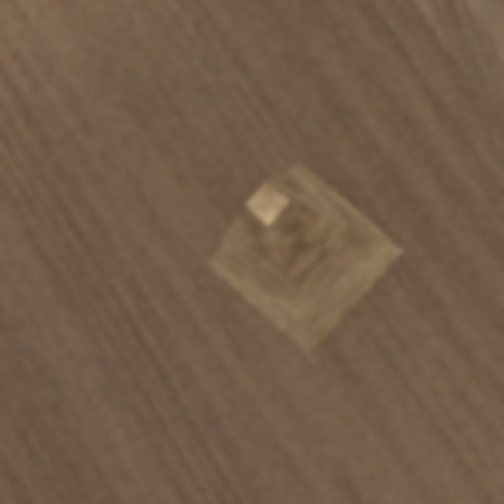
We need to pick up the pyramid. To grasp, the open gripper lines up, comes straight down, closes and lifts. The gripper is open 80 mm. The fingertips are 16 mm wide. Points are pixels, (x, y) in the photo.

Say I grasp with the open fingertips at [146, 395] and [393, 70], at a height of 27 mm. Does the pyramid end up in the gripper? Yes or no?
Yes
